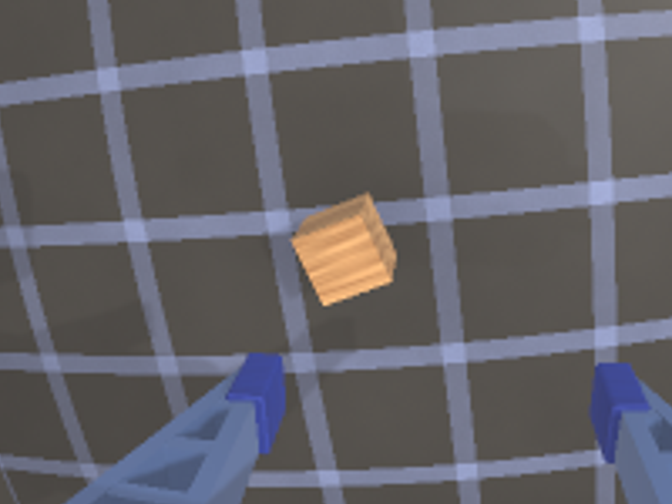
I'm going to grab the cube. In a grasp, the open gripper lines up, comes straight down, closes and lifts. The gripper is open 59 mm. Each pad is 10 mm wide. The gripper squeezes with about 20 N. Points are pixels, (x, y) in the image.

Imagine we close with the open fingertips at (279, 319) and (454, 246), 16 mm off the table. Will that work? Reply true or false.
true
